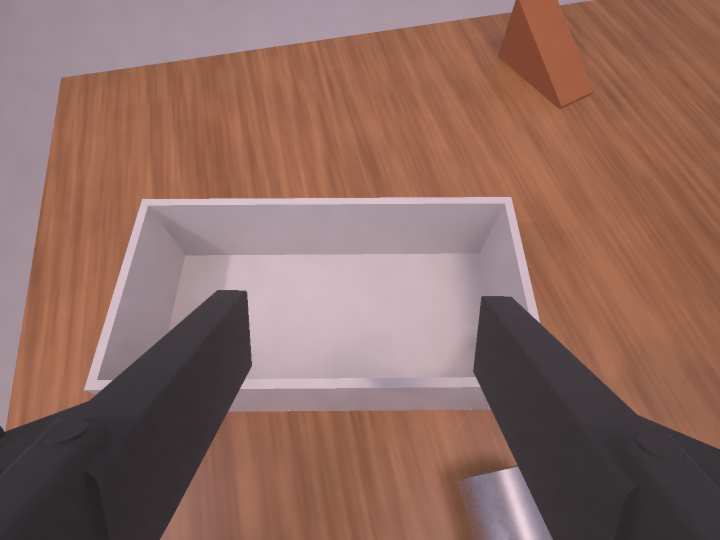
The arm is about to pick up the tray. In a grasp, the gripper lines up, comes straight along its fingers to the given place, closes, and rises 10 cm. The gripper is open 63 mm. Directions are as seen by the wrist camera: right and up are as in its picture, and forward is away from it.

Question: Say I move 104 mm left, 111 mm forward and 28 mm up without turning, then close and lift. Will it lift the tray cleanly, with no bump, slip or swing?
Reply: Yes

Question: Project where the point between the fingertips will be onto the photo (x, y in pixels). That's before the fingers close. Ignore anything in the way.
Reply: (171, 251)

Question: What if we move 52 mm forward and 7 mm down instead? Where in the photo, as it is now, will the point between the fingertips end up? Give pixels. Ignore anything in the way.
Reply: (362, 330)

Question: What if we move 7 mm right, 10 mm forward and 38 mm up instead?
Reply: (384, 200)

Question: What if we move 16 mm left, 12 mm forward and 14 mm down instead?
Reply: (310, 372)

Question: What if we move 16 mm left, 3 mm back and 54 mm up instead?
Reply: (303, 133)

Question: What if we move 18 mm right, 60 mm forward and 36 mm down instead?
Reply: (403, 396)

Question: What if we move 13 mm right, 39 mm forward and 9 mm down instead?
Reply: (396, 340)

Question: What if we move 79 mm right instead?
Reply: (647, 332)
